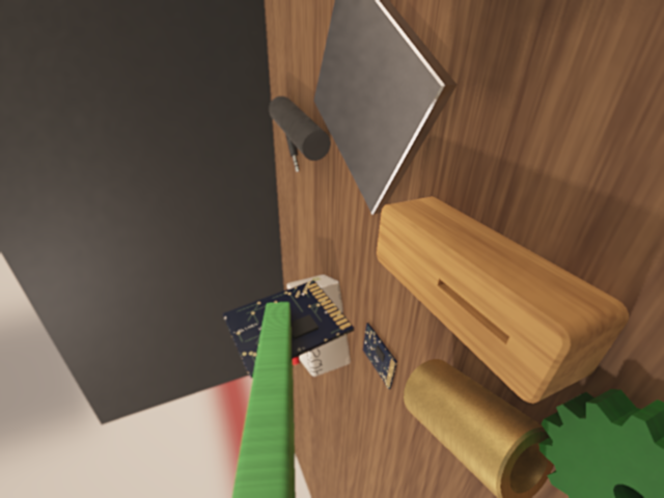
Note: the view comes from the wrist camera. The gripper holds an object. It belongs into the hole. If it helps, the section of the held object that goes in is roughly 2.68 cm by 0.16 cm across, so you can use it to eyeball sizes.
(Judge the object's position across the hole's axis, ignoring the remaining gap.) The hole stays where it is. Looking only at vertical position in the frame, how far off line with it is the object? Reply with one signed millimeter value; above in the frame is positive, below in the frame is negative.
+14.3 mm

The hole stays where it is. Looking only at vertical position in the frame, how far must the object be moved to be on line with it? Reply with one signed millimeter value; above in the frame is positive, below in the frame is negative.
-14.3 mm

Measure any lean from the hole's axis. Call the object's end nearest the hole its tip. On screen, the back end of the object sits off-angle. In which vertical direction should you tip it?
Up

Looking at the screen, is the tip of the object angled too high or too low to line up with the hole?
Too high

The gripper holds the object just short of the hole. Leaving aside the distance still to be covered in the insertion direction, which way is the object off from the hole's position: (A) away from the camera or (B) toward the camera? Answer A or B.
A
